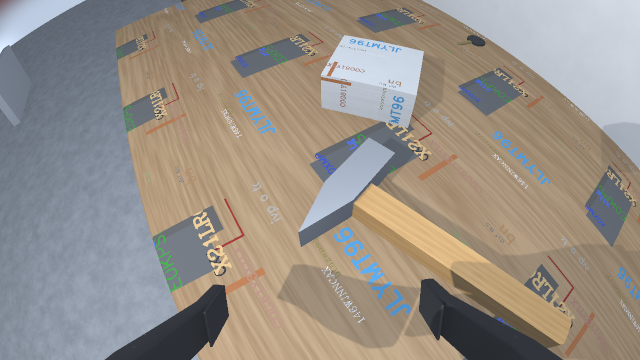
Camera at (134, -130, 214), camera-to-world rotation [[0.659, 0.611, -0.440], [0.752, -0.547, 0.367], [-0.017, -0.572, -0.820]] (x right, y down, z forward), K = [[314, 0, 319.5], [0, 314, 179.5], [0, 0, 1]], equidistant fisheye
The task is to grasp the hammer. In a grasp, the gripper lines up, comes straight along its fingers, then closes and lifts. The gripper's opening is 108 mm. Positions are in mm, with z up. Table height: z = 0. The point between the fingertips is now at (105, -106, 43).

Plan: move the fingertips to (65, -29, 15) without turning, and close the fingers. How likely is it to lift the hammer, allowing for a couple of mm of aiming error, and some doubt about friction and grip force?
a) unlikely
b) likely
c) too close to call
a

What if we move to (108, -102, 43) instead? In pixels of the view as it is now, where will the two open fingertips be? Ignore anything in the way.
(236, 301) and (428, 294)

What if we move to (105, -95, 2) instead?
(256, 304) and (414, 298)
